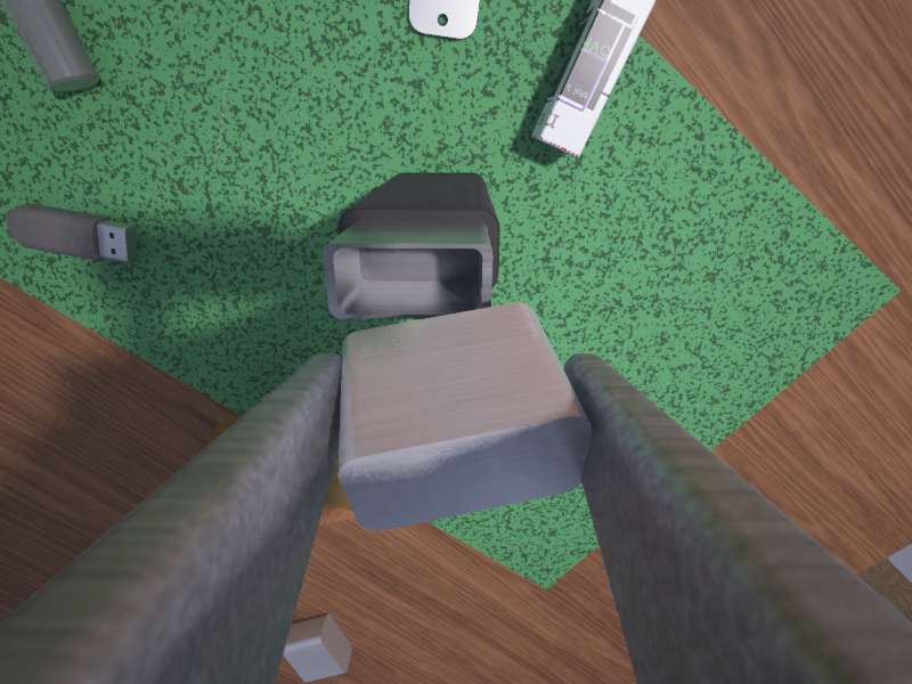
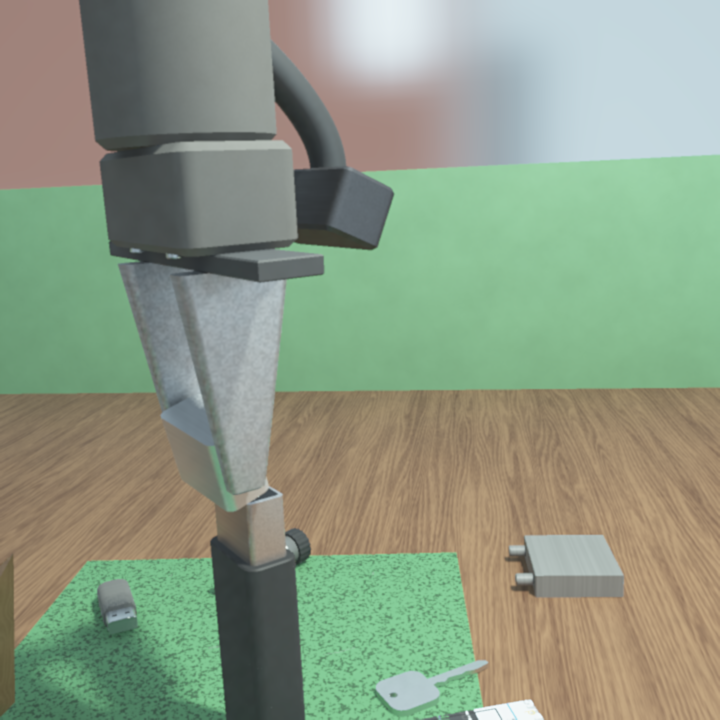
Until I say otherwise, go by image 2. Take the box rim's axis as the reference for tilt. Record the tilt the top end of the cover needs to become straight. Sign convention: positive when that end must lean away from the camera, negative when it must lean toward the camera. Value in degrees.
15°
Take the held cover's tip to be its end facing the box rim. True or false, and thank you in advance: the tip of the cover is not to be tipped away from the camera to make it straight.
True
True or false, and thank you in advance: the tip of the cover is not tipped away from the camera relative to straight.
False
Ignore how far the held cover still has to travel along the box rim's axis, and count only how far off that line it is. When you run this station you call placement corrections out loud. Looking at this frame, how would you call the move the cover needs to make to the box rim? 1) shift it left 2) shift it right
2
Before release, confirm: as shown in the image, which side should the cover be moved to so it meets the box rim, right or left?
Right
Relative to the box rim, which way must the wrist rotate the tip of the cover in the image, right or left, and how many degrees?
Left, 9 degrees
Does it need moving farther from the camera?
Yes.
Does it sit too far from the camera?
No.
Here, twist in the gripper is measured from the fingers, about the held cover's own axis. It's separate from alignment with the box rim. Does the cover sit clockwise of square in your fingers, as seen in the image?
No
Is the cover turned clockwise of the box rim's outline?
No.
